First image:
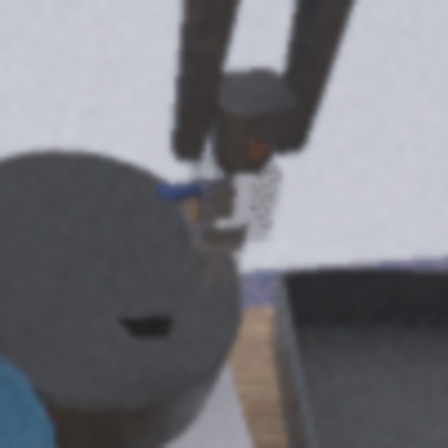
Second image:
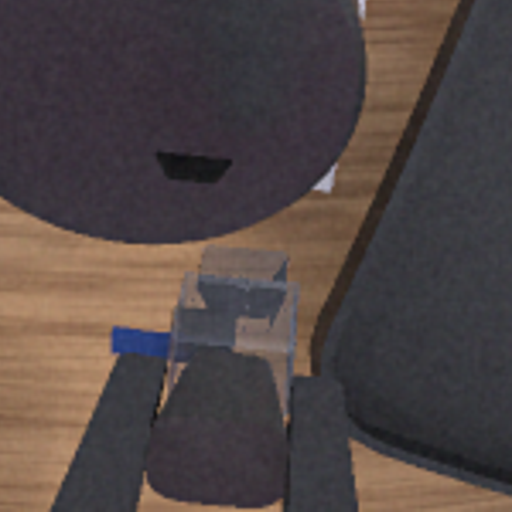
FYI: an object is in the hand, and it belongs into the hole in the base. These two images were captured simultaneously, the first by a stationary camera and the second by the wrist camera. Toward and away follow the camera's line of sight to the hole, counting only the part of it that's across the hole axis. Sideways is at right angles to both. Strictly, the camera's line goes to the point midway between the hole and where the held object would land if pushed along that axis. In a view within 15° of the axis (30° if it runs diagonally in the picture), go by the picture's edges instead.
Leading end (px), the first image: (214, 277)
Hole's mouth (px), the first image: (149, 327)
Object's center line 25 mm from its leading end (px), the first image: (232, 191)
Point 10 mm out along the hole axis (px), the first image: (159, 301)
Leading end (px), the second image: (245, 262)
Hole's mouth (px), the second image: (192, 168)
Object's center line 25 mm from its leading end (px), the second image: (233, 347)
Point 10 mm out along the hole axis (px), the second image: (189, 203)
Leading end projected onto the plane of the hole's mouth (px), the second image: (248, 184)
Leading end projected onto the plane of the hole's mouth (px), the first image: (191, 333)

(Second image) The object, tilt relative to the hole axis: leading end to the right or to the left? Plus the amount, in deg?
3.3° right

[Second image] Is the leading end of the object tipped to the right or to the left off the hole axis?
Right

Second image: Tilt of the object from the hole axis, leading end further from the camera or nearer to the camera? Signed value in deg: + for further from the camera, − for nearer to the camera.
11.9

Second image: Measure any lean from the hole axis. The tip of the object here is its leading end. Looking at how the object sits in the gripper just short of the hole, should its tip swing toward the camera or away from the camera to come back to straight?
Its tip should swing 11.9° toward the camera.

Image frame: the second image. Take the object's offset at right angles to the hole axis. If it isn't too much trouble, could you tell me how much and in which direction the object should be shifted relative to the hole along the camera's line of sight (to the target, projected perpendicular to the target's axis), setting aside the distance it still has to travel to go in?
2.8 mm toward the camera

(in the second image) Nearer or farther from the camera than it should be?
farther

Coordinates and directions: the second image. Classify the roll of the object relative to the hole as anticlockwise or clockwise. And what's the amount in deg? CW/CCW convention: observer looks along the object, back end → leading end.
2.4° anticlockwise
